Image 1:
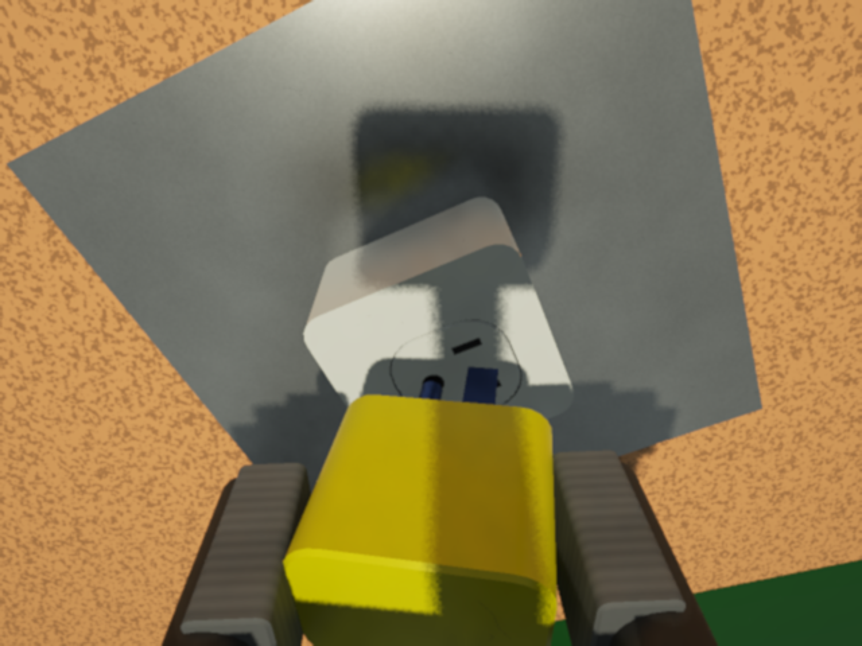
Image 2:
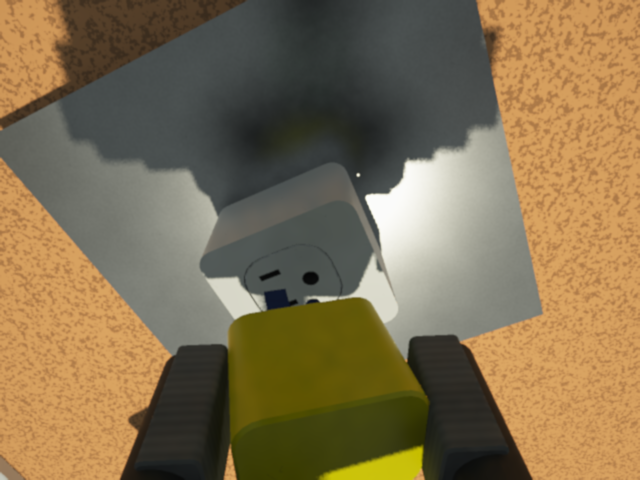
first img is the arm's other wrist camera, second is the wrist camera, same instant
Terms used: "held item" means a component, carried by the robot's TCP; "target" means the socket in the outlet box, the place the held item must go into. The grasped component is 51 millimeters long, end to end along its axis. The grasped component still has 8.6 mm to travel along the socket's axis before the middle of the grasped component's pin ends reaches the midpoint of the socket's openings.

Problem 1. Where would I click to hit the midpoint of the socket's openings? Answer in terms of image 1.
(456, 375)

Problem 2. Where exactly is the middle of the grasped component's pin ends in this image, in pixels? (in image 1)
(459, 390)

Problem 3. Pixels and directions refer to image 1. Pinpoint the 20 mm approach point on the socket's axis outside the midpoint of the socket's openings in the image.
(463, 432)

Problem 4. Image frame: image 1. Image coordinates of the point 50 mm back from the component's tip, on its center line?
(418, 616)

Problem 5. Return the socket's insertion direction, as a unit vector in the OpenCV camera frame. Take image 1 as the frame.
[-0.03, -0.49, 0.87]

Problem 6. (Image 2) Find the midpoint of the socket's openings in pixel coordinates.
(293, 284)

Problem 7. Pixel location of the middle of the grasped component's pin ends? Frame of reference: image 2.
(293, 307)

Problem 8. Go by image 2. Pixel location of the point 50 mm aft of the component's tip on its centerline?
(335, 454)

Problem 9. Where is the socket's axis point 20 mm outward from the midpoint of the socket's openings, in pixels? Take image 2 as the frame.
(291, 328)

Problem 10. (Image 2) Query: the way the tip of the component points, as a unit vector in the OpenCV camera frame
[-0.22, -0.42, 0.88]

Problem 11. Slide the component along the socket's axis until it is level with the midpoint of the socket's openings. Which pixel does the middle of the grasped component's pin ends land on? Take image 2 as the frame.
(294, 289)

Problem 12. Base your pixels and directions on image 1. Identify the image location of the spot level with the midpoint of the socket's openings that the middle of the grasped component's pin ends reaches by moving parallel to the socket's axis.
(456, 368)

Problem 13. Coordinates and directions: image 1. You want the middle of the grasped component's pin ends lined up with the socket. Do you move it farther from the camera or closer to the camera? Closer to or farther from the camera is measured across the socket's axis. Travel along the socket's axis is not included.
Farther

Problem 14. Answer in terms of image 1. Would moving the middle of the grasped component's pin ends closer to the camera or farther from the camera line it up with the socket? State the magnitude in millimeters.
Farther, 1.9 mm

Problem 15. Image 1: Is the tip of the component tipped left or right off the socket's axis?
Right

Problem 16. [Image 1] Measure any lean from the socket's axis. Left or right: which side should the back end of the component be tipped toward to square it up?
Right

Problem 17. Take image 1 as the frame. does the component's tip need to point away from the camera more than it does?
yes

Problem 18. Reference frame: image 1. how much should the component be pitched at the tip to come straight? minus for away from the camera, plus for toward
-3°

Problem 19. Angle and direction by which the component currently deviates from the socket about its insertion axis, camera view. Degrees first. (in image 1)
22° clockwise

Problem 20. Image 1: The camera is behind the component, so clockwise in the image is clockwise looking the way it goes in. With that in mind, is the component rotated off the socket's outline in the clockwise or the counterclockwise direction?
It's rotated off in the clockwise direction.
